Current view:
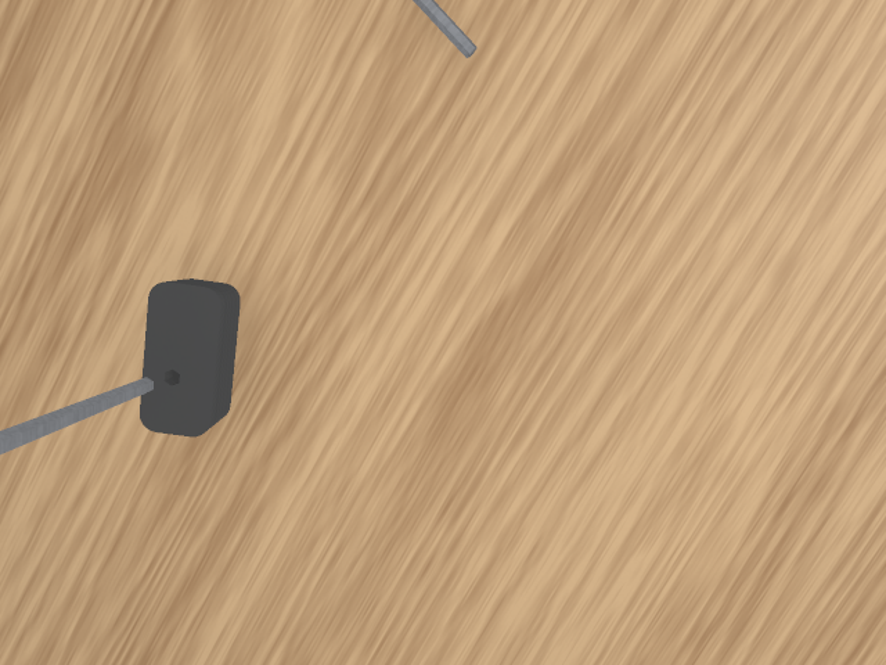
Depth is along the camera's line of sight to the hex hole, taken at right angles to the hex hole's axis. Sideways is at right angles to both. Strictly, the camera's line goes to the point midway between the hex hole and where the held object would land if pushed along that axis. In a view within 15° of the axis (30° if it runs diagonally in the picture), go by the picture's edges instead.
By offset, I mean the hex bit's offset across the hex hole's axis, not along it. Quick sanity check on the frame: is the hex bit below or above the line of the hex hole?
Above

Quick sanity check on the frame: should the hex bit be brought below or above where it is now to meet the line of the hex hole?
Below

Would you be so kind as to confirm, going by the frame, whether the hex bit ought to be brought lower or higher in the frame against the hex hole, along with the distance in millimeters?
Lower, 1 mm

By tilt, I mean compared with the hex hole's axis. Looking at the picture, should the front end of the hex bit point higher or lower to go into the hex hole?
higher

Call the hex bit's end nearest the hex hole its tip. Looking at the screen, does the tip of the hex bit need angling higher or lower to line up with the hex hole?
Higher

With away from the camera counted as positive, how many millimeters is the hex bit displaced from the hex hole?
2 mm
